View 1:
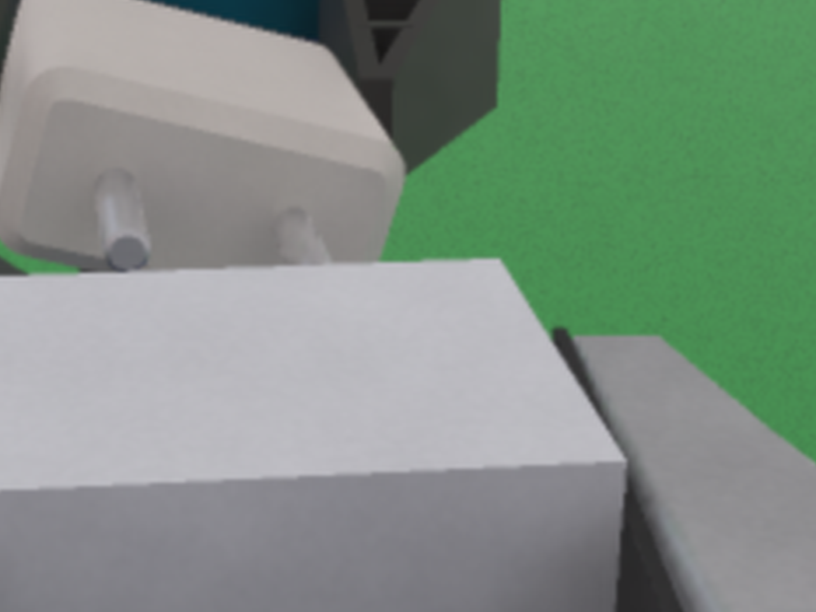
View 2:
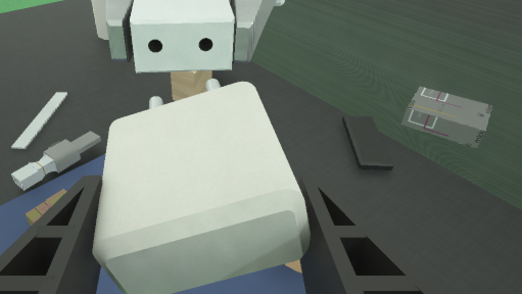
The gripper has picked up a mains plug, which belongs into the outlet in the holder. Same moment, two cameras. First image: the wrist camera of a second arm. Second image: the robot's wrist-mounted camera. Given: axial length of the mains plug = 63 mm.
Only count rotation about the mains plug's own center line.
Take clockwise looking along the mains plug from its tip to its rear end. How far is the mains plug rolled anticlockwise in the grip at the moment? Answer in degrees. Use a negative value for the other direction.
-16
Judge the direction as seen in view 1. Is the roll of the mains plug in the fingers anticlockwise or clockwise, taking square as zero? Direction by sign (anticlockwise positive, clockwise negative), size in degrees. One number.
-16
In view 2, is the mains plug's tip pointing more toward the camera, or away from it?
Away
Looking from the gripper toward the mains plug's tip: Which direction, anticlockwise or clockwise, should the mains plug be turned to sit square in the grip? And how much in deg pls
16° clockwise
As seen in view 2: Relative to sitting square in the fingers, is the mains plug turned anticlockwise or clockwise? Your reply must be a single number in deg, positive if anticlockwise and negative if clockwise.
16
